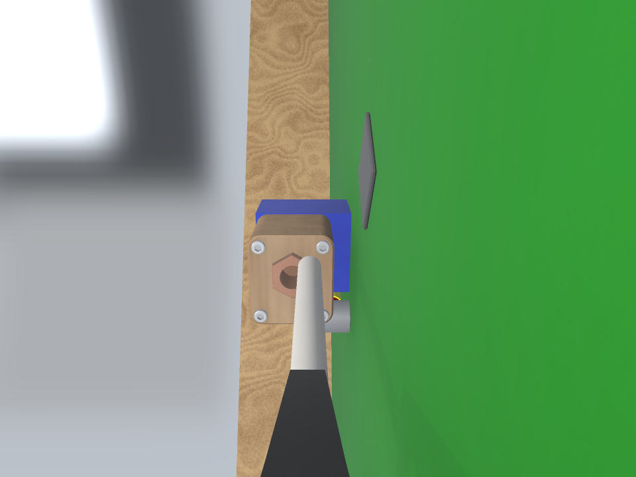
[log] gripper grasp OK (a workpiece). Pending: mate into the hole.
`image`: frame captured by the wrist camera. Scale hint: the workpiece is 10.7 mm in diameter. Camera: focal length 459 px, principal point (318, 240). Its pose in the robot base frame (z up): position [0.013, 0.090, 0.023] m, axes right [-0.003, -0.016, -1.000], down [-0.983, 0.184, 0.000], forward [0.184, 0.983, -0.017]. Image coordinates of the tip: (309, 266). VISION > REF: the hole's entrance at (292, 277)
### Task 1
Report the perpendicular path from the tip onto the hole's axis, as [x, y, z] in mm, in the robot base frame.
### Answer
[-6.4, 3.4, 8.2]

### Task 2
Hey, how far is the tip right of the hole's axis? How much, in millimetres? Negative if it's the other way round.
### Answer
7.8

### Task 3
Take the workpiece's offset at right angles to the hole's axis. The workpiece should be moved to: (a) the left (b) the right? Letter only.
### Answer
a

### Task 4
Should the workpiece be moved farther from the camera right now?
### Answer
Yes

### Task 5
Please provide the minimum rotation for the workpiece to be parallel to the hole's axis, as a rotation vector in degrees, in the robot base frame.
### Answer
[0, 0, 0]

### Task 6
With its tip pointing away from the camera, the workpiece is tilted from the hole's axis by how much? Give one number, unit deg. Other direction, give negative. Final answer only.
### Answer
0

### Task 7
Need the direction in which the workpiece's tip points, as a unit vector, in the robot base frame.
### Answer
[0.47, 0.88, 0.00]

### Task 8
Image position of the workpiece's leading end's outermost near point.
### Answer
(310, 255)

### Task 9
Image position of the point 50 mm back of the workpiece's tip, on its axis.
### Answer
(309, 316)

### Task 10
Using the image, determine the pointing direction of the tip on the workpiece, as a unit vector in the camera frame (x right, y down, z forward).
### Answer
[-0.02, -0.30, 0.95]

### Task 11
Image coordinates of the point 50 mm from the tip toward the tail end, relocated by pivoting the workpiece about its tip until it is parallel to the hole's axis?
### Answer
(309, 316)

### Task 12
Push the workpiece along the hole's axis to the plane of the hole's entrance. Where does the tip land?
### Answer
(309, 263)
